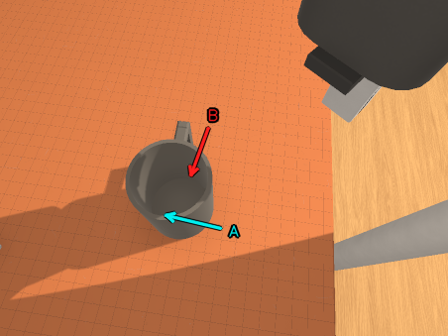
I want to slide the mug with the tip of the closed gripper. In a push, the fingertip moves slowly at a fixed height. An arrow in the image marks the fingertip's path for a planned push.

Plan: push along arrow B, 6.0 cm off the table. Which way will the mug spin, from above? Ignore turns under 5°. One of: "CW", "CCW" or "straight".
CW
